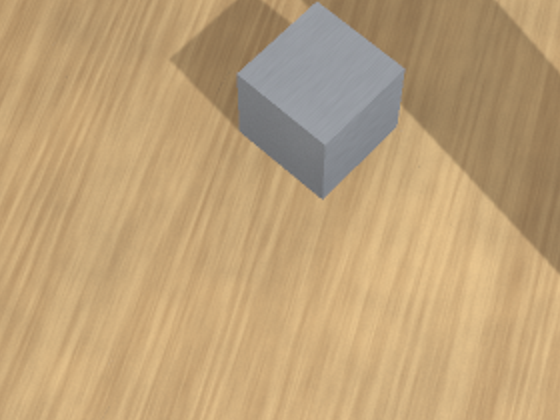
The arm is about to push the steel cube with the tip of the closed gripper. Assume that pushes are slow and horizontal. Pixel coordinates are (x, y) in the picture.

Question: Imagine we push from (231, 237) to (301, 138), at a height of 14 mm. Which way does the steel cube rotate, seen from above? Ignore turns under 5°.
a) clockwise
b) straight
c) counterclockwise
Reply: b
